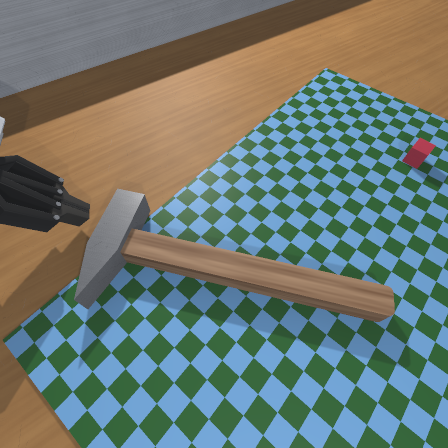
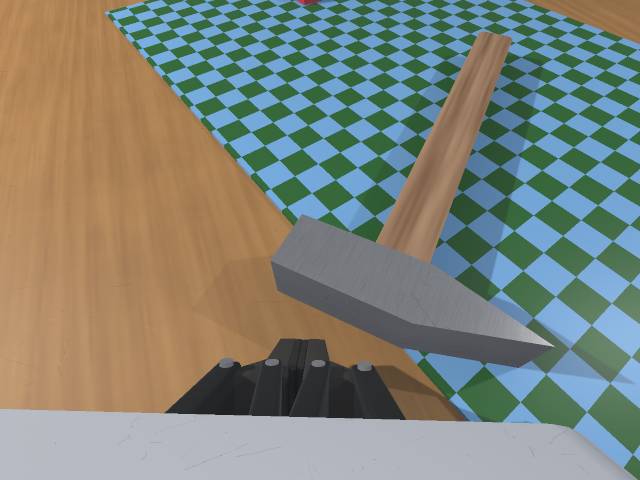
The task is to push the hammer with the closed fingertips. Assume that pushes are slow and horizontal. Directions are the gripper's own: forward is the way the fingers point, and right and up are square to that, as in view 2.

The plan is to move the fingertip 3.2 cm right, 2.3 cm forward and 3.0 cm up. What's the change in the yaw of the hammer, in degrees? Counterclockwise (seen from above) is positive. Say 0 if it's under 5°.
0

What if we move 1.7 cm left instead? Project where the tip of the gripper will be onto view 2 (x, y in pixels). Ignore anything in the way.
(261, 359)
